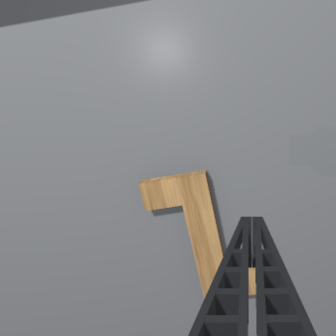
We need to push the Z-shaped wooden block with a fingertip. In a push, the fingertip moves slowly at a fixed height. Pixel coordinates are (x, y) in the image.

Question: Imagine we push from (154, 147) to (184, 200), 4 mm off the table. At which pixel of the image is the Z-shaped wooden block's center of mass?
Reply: (205, 237)

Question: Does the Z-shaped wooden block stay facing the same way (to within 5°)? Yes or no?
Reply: Yes
